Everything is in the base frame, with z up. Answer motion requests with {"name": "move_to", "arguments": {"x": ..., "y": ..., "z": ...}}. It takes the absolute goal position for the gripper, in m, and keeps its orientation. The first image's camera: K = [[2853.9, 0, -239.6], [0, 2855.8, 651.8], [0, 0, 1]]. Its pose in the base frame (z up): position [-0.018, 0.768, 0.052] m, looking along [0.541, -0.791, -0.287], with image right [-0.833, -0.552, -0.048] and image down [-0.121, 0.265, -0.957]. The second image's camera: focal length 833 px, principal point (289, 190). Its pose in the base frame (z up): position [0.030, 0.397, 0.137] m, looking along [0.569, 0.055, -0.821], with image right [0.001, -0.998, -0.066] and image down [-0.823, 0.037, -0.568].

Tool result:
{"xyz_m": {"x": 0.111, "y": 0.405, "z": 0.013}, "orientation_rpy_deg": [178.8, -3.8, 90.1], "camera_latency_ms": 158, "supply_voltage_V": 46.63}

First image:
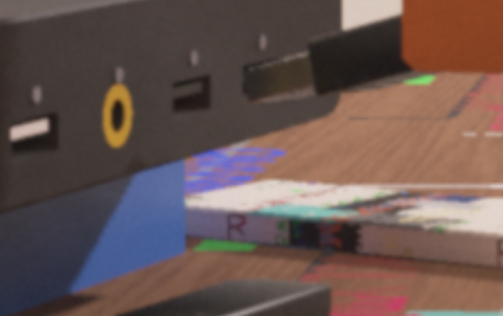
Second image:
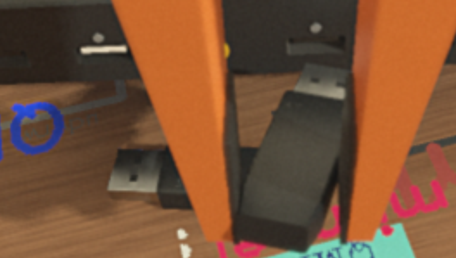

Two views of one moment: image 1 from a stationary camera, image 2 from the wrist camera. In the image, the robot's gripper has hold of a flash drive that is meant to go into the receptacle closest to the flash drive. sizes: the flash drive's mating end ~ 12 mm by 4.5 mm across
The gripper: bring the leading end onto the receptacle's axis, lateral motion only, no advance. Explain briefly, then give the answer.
Now at {"x": 0.111, "y": 0.405, "z": 0.013}
Move by {"x": 0.000, "y": 0.003, "z": -0.001}
x: 0.111 + 0.000 = 0.111
y: 0.405 + 0.003 = 0.408
z: 0.013 - 0.001 = 0.012
=> {"name": "move_to", "arguments": {"x": 0.111, "y": 0.408, "z": 0.012}}
